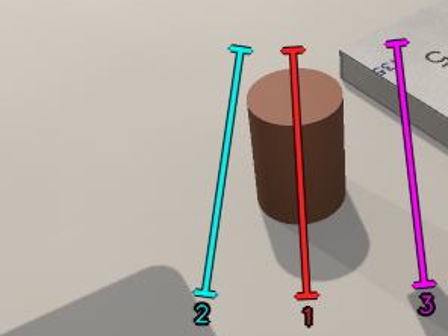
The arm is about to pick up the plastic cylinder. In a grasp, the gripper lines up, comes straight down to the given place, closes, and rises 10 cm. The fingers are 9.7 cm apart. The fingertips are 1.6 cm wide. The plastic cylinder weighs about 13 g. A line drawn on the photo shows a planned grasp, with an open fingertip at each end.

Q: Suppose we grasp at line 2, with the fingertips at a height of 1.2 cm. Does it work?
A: No.
